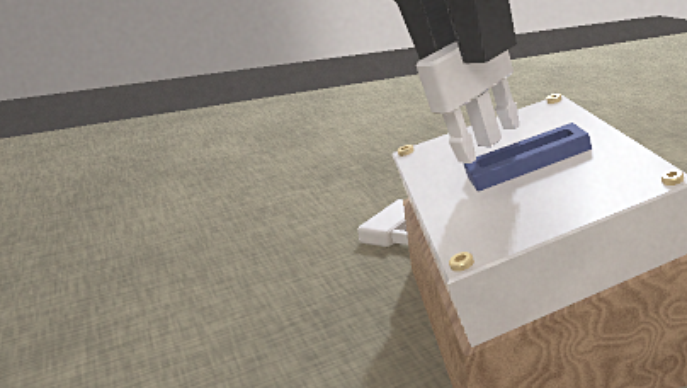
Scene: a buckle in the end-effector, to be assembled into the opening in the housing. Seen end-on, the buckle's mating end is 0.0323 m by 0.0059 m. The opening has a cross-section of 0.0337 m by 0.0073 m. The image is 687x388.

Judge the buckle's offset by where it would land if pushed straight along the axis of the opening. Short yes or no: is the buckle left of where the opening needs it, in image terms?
Yes

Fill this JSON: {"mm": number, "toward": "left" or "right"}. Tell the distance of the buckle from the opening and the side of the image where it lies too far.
{"mm": 11.1, "toward": "left"}

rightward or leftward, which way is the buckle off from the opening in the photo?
leftward

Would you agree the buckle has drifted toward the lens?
No

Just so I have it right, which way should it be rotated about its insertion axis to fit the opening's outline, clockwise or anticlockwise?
Clockwise

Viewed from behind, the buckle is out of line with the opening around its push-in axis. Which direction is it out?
Counterclockwise
